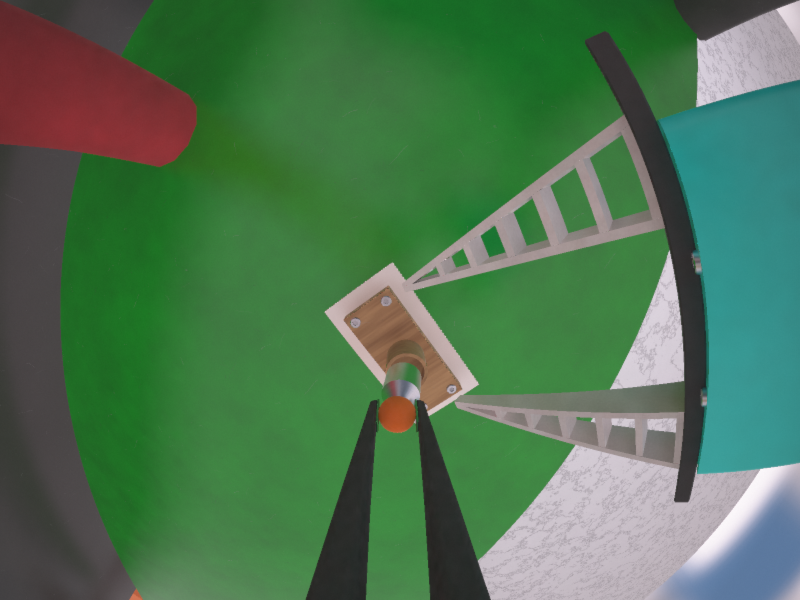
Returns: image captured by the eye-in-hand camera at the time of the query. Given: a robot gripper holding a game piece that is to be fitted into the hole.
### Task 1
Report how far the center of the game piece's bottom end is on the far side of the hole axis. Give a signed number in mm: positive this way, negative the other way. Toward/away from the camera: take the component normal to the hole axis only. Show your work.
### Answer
Leading end at (403, 377), hole at (406, 372)
Gap along the axis ≈ 12.5 mm
Pushed straight in, it lands at (403, 367)
Its miss has a component of 5.7 px toward the camera
Scale that way ≈ 1.64 px/mm
Offset = 5.7 / 1.64 = 3.5 mm
Final answer: -3.5
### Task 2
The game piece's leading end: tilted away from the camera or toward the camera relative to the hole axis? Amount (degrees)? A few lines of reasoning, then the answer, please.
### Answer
Leading end at (403, 377)
30 mm back along its center line: (397, 413)
If it were straight, that would be at (405, 407)
The difference has a component of 6.1 px away from the camera
At about 1.95 px/mm, that's 6.1 / 1.95 = 3.1 mm
Its rear end leans asin(3.1 / 30) = 6° that way, so its leading end points toward the camera
Final answer: 6 deg toward
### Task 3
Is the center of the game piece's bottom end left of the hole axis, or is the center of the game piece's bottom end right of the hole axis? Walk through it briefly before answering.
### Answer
Leading end at (403, 377), hole at (406, 372)
Gap along the axis ≈ 12.5 mm
Pushed straight in, it lands at (403, 367)
Its miss has a component of 3.1 px left
Scale that way ≈ 1.81 px/mm
Offset = 3.1 / 1.81 = 1.7 mm
Final answer: Left
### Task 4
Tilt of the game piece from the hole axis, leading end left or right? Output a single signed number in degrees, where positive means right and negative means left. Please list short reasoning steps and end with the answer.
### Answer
Leading end at (403, 377)
30 mm back along its center line: (397, 413)
If it were straight, that would be at (405, 407)
The difference has a component of 8.4 px left
At about 2.33 px/mm, that's 8.4 / 2.33 = 3.6 mm
Its rear end leans asin(3.6 / 30) = 7° that way, so its leading end points right
Final answer: +7
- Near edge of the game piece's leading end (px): (402, 362)
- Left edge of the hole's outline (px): (389, 373)
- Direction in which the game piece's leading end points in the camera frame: [0.10, -0.31, 0.94]
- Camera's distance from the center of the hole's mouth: 17.7 cm
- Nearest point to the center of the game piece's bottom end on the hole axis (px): (407, 382)
